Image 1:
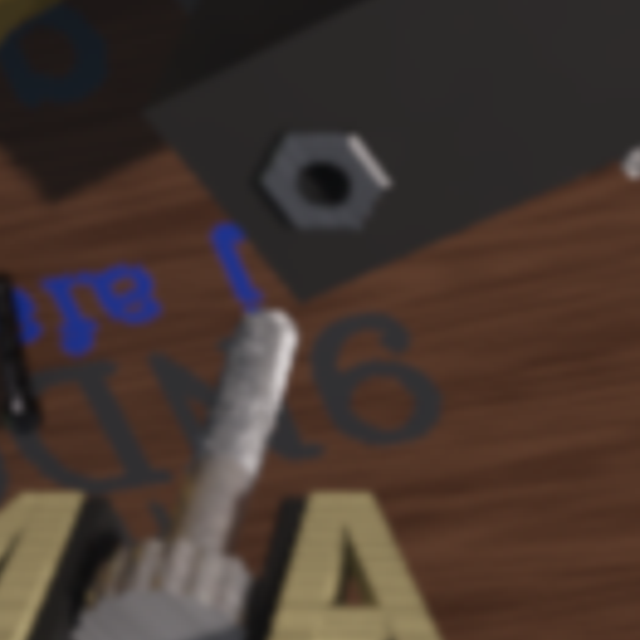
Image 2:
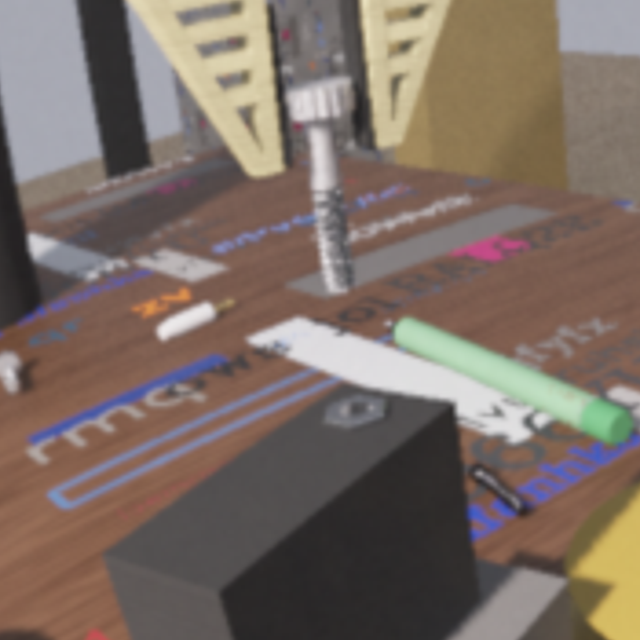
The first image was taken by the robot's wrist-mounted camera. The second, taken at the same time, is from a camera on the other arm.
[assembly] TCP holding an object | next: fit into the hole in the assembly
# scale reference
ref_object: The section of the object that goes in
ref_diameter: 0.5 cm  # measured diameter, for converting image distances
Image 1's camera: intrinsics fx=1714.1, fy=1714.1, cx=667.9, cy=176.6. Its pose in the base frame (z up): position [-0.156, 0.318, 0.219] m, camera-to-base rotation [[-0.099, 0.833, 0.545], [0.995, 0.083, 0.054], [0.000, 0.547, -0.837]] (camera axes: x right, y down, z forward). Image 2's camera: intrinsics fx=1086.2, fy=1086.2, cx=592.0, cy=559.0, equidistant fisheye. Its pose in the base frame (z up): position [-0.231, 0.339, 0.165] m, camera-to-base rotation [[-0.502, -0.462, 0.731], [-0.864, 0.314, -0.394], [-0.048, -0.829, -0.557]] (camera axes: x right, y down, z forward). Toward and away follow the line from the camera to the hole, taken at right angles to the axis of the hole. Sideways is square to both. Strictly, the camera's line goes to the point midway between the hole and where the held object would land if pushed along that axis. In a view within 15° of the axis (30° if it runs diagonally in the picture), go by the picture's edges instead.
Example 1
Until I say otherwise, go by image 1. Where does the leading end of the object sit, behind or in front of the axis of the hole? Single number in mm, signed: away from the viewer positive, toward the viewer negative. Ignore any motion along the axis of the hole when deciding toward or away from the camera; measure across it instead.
0.4
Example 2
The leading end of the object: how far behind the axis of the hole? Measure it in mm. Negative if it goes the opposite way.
0.4
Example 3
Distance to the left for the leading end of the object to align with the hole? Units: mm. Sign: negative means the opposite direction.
-0.9
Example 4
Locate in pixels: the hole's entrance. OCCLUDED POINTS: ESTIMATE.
(323, 184)
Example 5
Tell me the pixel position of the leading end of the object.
(266, 332)
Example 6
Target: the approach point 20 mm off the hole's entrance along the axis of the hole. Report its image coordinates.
(282, 318)
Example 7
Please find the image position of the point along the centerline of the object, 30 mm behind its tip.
(178, 611)
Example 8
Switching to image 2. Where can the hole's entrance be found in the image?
(355, 408)
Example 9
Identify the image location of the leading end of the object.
(341, 287)
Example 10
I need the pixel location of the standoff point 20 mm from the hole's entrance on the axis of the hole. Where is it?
(337, 299)
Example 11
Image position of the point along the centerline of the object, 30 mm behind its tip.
(316, 107)
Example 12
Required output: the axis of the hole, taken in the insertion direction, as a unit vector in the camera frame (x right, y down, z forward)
[0.05, 0.83, 0.56]
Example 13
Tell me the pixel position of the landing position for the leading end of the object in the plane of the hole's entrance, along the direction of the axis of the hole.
(360, 407)
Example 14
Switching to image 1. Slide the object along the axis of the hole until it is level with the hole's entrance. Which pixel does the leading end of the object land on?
(312, 185)
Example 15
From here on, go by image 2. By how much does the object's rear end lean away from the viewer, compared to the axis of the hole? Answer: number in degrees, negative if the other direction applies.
0
